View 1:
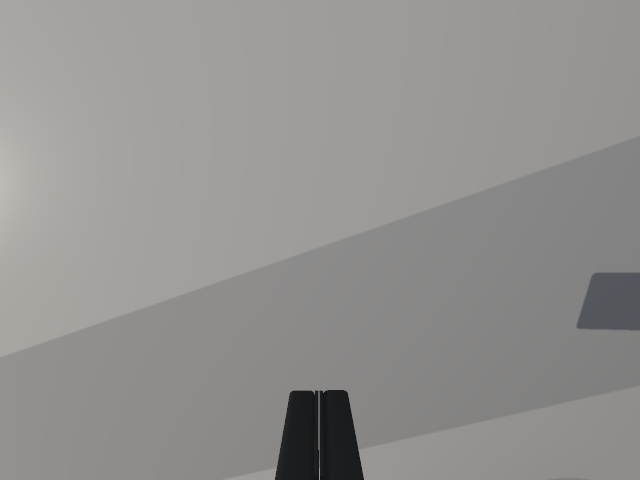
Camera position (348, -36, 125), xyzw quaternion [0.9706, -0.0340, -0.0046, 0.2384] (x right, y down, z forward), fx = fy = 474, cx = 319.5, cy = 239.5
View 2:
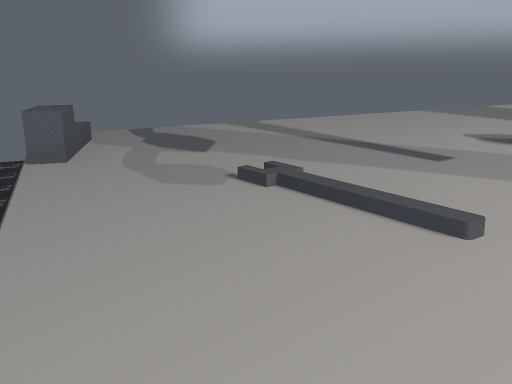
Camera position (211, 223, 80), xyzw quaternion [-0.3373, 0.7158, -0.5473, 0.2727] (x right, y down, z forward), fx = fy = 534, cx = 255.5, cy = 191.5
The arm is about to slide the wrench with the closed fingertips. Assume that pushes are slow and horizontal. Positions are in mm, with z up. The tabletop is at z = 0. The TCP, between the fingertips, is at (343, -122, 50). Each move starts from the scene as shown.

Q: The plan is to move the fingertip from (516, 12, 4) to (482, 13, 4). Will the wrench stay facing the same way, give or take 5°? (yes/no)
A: yes

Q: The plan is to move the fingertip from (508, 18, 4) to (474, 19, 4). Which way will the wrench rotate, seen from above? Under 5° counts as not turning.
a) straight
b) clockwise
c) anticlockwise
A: a

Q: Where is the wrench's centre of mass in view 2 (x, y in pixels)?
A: (333, 190)
